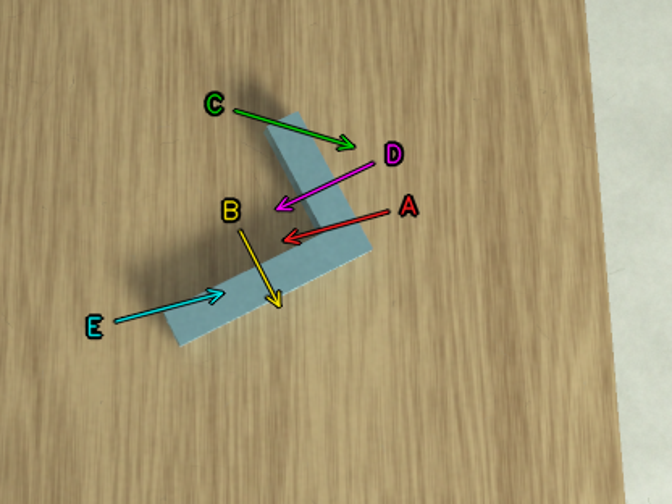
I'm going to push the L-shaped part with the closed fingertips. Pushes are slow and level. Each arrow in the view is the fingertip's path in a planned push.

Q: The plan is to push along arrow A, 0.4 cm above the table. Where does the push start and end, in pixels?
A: From (387, 211) to (284, 240)

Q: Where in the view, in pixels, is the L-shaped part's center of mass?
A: (282, 242)

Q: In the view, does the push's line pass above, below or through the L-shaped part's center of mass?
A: Through it

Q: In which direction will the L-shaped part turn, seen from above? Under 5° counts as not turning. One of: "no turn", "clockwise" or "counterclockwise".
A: no turn
